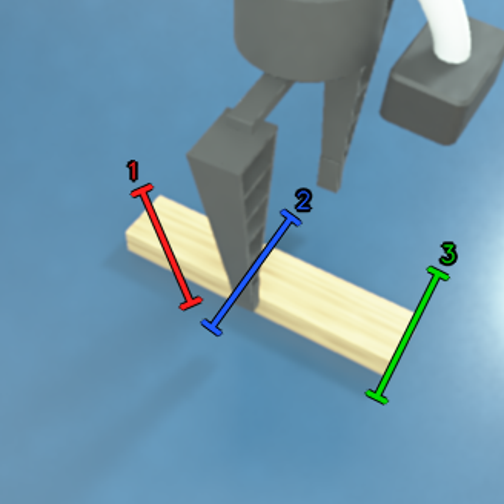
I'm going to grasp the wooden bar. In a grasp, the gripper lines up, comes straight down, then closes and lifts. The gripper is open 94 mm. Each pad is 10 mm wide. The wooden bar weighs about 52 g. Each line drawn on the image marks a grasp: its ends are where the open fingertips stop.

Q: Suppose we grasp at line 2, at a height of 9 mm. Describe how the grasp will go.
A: It's held firmly, and lifts cleanly.
